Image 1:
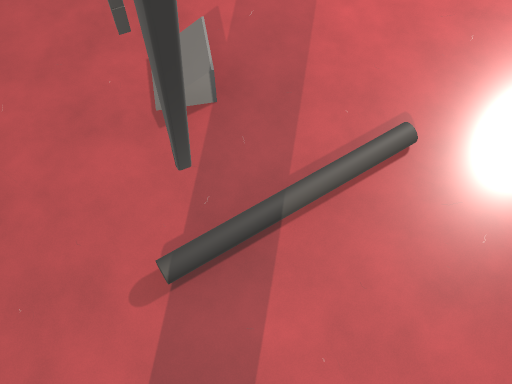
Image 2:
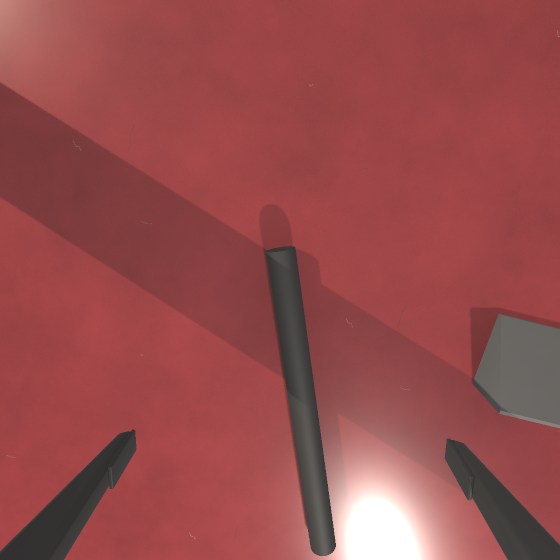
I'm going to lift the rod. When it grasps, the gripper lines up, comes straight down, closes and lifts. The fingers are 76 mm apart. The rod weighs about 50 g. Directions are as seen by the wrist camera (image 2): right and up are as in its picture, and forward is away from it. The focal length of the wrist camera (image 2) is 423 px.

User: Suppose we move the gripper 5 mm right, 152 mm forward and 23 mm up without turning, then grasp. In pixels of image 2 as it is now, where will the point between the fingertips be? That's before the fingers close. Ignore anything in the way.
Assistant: (291, 308)

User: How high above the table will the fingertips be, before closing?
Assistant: 17 mm

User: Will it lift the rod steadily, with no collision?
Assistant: No

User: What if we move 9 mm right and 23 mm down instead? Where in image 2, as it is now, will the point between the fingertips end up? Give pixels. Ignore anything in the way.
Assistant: (326, 535)

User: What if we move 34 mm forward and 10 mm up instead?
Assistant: (288, 371)

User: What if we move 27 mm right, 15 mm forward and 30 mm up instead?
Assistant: (382, 315)

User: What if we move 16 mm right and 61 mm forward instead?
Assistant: (326, 383)
